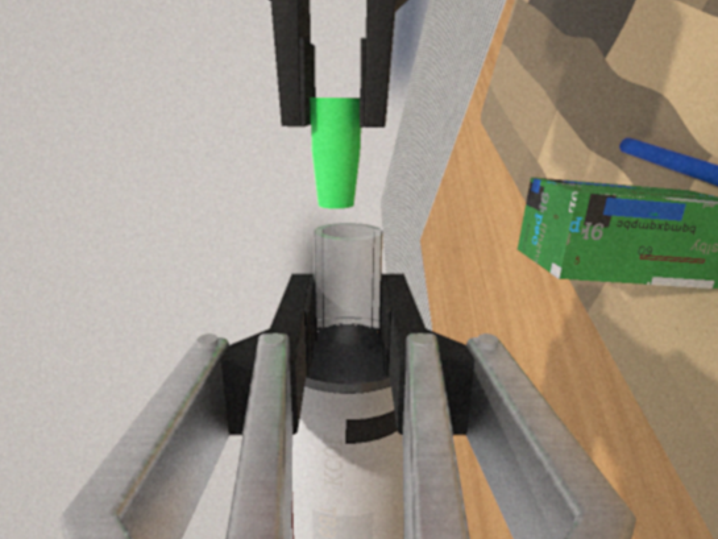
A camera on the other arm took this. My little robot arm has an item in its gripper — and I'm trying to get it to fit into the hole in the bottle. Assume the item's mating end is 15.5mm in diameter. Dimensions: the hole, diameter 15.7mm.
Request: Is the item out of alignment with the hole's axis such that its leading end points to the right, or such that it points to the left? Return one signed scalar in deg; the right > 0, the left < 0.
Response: 0
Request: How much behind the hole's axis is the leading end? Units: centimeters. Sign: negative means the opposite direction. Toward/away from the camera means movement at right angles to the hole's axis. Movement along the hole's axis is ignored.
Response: 1.72
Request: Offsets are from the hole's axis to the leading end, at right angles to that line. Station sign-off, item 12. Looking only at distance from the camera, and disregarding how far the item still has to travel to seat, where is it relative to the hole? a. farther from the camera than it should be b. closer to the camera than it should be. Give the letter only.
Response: a
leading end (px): [336, 205]
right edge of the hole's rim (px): [374, 231]
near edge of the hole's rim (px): [348, 238]
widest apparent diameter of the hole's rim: 53 px
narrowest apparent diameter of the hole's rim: 13 px
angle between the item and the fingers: 0 degrees
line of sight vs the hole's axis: 75 degrees
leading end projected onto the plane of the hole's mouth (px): [336, 217]
